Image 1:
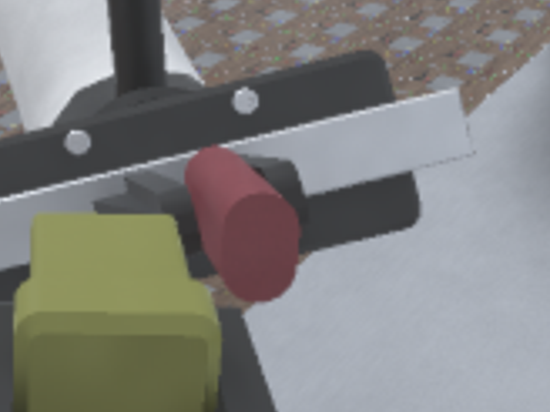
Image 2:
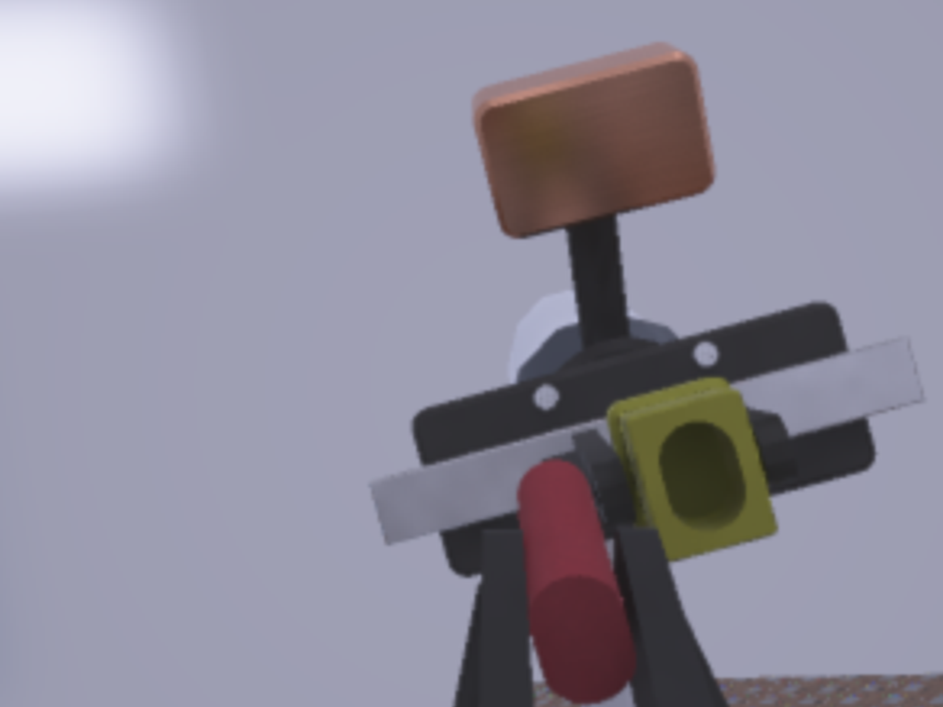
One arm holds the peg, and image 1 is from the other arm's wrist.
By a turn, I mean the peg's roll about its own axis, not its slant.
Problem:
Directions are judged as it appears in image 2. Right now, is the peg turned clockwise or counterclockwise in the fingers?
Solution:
Counterclockwise

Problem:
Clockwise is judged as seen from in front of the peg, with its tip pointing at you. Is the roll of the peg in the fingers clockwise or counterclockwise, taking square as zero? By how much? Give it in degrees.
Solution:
15.3 deg clockwise
